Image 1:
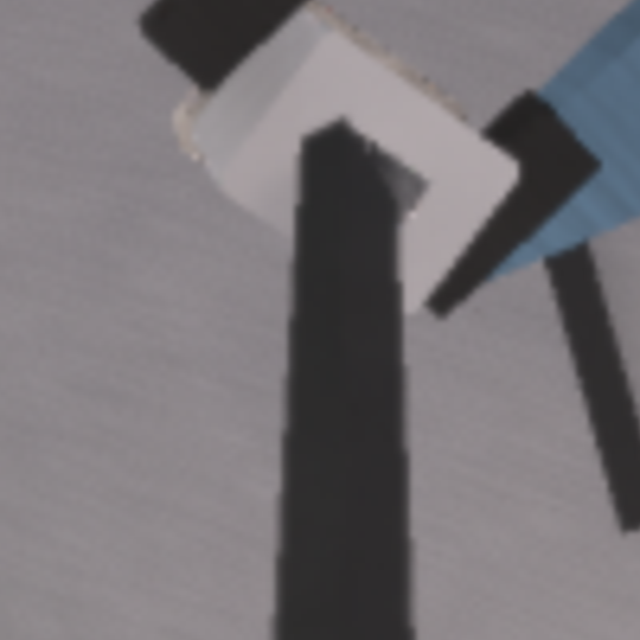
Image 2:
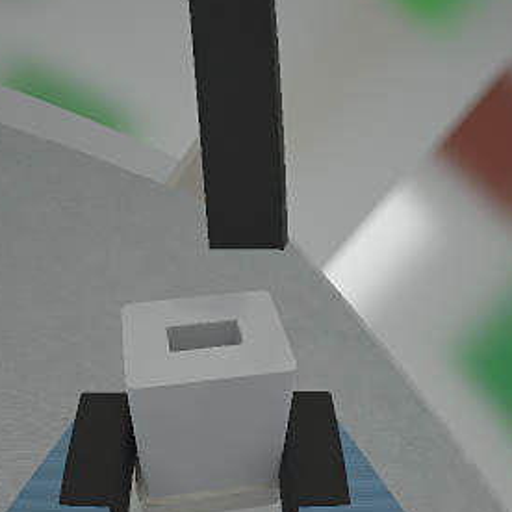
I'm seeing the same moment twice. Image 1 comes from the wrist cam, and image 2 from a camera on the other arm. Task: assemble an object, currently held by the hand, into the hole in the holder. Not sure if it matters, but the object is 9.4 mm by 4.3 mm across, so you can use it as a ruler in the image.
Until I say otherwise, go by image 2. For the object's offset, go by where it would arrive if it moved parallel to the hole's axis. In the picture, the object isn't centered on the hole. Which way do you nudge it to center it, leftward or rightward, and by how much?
Leftward, 5.9 mm

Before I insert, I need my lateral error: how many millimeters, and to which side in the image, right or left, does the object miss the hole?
5.9 mm, right

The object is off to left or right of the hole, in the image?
Right

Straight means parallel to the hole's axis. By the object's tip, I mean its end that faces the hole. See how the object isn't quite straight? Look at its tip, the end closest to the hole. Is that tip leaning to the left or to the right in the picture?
Right

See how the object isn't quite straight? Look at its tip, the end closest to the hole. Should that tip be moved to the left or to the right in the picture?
Left

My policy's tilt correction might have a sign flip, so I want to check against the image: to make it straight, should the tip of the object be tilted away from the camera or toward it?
The tip should be tilted away from the camera.

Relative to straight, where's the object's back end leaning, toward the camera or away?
It's leaning away from the camera.

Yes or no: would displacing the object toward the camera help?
Yes
